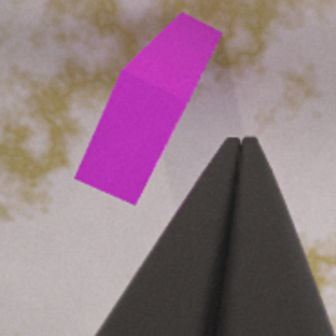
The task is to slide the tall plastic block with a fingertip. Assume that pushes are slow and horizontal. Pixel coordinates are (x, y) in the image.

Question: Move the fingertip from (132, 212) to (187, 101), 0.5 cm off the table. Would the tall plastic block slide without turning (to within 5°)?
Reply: No
